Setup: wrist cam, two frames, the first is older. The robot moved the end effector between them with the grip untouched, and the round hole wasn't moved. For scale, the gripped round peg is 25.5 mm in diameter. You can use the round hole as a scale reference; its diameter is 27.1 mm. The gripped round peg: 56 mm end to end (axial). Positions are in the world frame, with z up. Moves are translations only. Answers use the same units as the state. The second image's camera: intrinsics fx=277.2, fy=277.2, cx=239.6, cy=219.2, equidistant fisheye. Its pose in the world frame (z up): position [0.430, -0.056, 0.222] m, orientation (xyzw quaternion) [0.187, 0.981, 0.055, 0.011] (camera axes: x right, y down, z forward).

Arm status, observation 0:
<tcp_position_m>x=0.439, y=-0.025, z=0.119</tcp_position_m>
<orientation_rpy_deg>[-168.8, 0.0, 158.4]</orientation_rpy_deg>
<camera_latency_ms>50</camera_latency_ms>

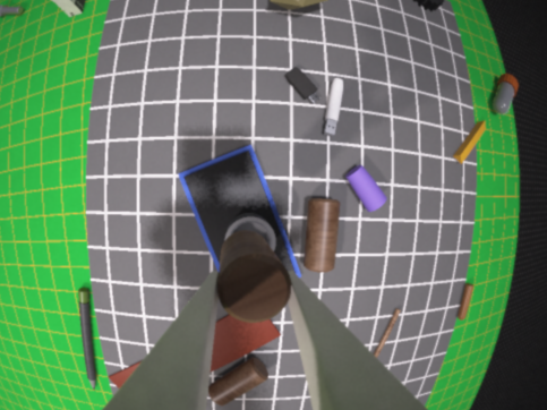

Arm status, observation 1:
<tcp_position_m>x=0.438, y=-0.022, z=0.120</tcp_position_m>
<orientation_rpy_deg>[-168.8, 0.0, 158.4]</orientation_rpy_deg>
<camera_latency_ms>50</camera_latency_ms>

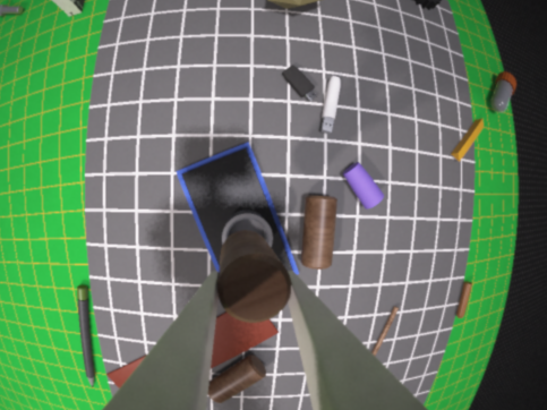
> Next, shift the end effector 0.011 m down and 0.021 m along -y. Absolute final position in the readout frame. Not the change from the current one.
x=0.438, y=-0.043, z=0.109
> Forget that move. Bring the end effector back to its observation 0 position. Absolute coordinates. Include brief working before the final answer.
Now at x=0.438, y=-0.022, z=0.120
Move by x=0.001, y=-0.003, z=-0.001
x: 0.438 + 0.001 = 0.439
y: -0.022 - 0.003 = -0.025
z: 0.120 - 0.001 = 0.119
Answer: x=0.439, y=-0.025, z=0.119
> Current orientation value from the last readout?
[-168.8, 0.0, 158.4]
